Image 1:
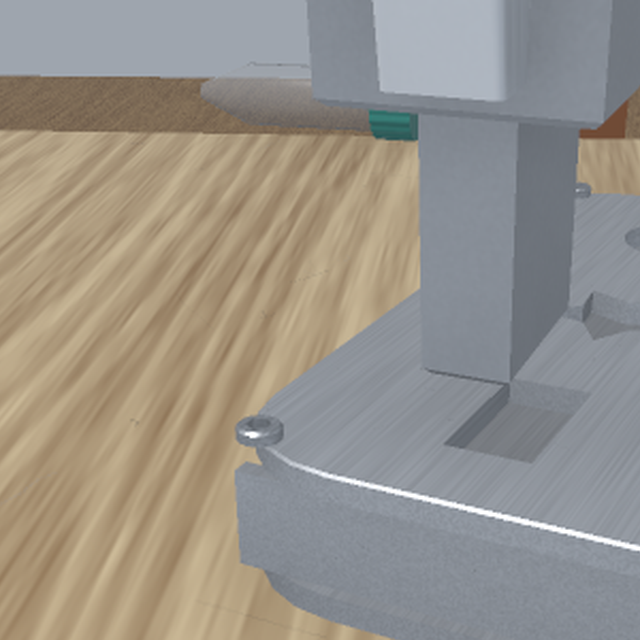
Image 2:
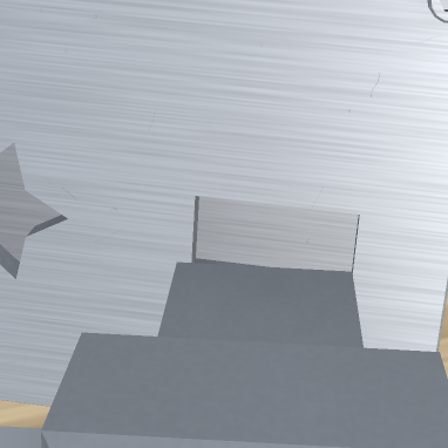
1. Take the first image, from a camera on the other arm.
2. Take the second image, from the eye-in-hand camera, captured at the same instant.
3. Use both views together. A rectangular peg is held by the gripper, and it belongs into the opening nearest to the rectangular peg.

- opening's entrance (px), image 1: [520, 417]
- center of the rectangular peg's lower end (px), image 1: [497, 343]
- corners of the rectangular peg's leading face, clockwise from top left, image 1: [491, 305], [559, 315], [504, 385], [431, 372]
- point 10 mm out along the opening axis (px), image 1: [525, 347]
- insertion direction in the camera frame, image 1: [0.02, 0.84, 0.54]
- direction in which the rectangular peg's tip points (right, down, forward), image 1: [0.05, 0.80, 0.60]
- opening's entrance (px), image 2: [273, 243]
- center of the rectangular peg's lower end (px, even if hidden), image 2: [262, 301]
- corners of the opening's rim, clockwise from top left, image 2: [195, 195], [359, 214], [350, 289], [191, 270]
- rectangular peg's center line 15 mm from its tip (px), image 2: [259, 368]
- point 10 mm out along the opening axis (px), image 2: [266, 276]
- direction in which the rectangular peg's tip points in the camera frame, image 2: [0.02, -0.29, 0.96]
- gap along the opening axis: 9.8 mm
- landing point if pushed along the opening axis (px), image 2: [269, 266]
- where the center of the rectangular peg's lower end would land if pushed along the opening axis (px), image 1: [493, 411]

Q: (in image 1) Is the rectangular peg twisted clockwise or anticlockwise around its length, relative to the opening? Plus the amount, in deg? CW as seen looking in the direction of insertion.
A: anticlockwise, 2 degrees

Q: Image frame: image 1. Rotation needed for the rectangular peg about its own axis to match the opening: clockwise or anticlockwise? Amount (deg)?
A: clockwise, 2 degrees

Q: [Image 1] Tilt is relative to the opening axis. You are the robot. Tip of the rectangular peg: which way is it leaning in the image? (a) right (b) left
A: a

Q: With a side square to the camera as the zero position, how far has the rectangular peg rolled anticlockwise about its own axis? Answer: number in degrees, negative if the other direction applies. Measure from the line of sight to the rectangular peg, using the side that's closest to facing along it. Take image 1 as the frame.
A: -20

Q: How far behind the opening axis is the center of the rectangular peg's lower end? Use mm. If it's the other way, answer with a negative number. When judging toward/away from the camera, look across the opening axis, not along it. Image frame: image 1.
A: 1.5

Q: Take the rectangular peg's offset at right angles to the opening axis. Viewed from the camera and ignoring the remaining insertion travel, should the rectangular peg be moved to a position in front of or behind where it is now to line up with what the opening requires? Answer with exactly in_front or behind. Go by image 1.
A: in_front

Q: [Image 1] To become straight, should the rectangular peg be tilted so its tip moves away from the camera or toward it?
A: It should be tilted so its tip moves toward the camera.

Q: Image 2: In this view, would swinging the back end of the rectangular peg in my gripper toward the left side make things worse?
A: No

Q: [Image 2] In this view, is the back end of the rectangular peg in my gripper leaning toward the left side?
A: No
